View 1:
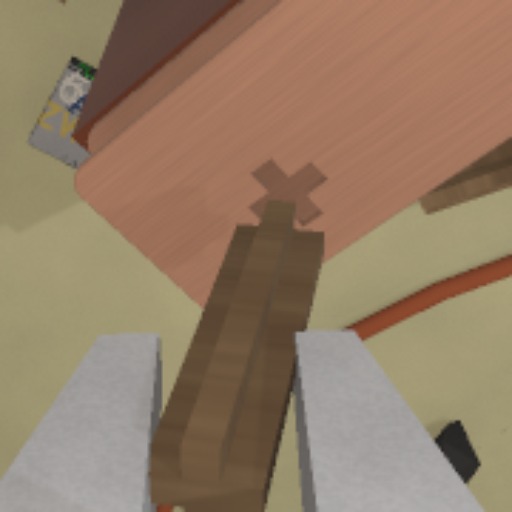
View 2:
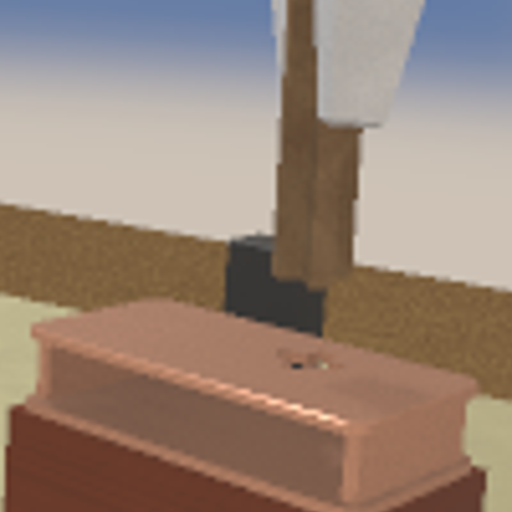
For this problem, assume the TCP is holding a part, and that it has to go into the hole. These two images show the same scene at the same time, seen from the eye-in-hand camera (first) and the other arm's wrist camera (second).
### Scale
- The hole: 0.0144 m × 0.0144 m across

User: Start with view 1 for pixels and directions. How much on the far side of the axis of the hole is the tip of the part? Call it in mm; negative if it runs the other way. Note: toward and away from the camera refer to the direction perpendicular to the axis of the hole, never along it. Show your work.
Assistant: View 1: tip at (280, 239), hole at (287, 193)
View 2: tip at (311, 274), hole at (309, 359)
Let g be the gap along the axis, d the offset away from view 1's camera, and s the offset to the right in view 1
s ≈ -1.1 mm
In view 1 it looks 7.4 mm out along the axis: 0.51 g + 0.86 d + 0.01 s = 7.4
In view 2 it looks 15.7 mm out along the axis: 0.97 g + 0.07 d + 0.25 s = 15.7
Solving: g = 16.6 mm, d = -1.2 mm
So: -1.2
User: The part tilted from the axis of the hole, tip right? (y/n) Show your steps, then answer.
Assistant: Tip at (280, 239)
50 mm back along its center line: (215, 449)
If it were straight, that would be at (277, 473)
The difference has a component of 61.6 px left
At about 8.42 px/mm, that's 61.6 / 8.42 = 7.3 mm
Its tail end leans asin(7.3 / 50) = 8° that way, so its tip points right
So: yes
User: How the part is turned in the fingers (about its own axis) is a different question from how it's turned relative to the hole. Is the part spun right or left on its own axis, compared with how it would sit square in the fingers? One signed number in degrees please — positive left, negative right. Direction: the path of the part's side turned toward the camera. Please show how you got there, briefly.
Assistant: Across its tip, its midline runs from (237, 235) to (324, 244)
Square in the fingers, that would run from (237, 235) to (324, 243)
So it's rolled about 1° right
So: -1
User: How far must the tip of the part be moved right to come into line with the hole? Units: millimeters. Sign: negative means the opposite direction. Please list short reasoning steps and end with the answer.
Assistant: Tip at (280, 239), hole at (287, 193)
Gap along the axis ≈ 16.7 mm
Pushed straight in, it lands at (281, 186)
Its miss has a component of 6.3 px left
Scale that way ≈ 5.74 px/mm
Offset = 6.3 / 5.74 = 1.1 mm
So: 1.1
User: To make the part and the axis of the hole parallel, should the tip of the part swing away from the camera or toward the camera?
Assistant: toward
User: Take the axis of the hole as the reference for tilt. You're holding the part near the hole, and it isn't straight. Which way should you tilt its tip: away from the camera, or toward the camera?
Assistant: toward
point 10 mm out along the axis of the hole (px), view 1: (287, 224)
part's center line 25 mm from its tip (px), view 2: (319, 145)
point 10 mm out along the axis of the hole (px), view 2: (314, 308)
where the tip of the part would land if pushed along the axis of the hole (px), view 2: (303, 361)
